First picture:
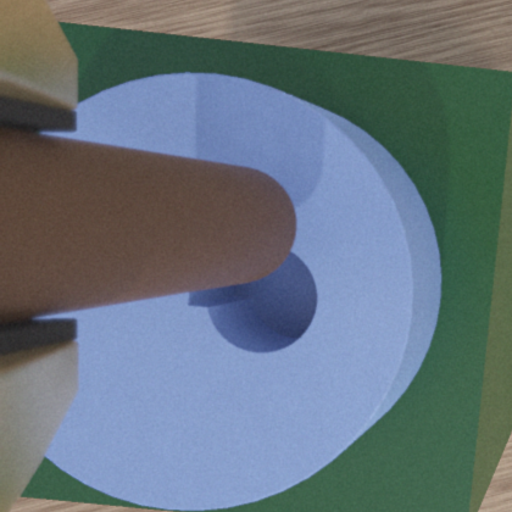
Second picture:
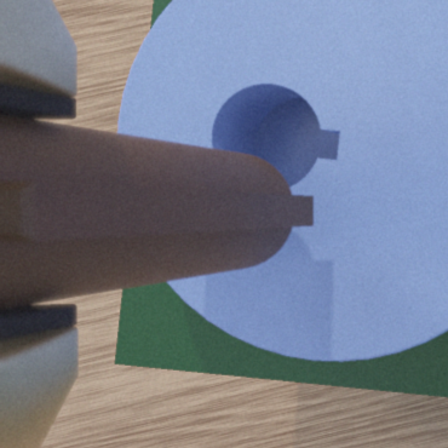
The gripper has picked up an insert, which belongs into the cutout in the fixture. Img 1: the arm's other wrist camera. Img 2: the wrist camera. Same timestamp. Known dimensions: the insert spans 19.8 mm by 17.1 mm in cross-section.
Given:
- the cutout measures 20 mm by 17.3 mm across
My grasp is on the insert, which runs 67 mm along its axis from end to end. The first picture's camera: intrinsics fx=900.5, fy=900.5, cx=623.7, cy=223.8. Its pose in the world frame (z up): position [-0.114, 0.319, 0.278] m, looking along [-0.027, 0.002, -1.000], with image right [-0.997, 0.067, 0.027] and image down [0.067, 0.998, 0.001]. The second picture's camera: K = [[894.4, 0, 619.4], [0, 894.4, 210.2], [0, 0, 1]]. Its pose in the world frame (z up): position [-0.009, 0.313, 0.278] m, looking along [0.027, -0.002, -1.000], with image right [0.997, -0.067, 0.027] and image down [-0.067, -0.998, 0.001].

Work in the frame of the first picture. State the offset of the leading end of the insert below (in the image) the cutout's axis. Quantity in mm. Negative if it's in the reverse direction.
-11.5
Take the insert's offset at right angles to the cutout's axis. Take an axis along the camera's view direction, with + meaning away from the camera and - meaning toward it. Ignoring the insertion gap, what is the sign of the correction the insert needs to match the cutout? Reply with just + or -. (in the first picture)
+
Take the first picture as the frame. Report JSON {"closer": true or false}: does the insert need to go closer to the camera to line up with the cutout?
{"closer": false}
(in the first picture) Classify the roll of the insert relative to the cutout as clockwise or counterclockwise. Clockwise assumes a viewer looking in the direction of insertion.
Counterclockwise
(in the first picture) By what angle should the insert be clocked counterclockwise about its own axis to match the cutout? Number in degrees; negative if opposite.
-6
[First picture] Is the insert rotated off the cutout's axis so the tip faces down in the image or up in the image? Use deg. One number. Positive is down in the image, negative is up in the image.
0
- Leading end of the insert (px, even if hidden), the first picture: (239, 224)
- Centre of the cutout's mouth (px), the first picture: (262, 298)
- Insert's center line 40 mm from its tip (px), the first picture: (82, 225)
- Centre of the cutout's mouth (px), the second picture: (266, 137)
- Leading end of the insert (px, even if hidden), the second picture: (237, 211)
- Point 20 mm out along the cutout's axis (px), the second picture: (212, 126)
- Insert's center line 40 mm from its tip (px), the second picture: (81, 211)
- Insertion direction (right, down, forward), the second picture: [-0.03, 0.00, 1.00]
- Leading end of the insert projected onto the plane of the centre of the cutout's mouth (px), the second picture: (263, 211)
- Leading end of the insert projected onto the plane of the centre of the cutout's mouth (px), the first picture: (265, 224)
